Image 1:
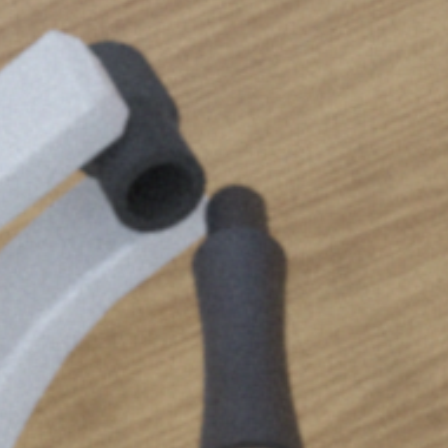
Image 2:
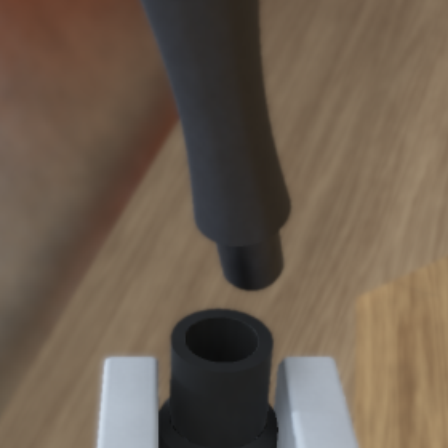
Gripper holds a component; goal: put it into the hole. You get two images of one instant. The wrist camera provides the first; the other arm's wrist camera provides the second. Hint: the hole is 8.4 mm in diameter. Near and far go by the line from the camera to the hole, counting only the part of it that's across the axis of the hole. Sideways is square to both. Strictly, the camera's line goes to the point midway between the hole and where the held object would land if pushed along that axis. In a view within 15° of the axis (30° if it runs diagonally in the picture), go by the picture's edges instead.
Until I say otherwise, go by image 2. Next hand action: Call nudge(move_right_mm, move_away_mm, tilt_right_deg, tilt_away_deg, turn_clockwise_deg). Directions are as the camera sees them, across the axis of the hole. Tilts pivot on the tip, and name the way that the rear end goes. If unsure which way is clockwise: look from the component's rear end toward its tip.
nudge(-3.2, -6.6, 10, 18, 0)
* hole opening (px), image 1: (160, 193)
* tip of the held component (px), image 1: (235, 206)
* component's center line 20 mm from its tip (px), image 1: (243, 324)
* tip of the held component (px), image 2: (253, 269)
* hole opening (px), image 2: (221, 338)
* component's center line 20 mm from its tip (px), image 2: (229, 144)
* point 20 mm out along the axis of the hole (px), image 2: (229, 184)
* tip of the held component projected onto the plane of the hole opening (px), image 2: (251, 306)
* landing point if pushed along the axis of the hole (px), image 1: (218, 179)

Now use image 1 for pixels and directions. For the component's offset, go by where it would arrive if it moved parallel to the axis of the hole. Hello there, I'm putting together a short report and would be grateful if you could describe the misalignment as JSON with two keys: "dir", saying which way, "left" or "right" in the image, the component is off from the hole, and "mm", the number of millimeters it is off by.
{"dir": "right", "mm": 6.7}
